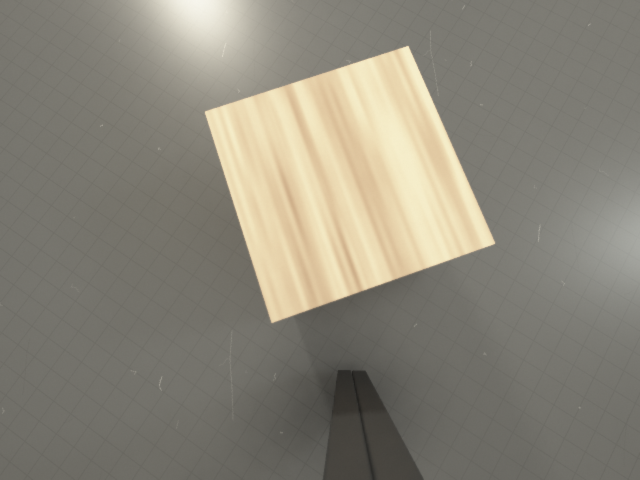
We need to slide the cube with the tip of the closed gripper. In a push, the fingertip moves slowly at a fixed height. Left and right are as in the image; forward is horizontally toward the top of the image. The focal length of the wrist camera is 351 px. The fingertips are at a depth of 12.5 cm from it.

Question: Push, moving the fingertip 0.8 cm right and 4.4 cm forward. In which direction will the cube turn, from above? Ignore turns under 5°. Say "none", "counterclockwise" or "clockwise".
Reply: counterclockwise

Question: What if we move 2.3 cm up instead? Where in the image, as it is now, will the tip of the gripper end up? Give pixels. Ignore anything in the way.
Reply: (357, 408)

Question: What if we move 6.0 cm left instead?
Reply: (182, 388)
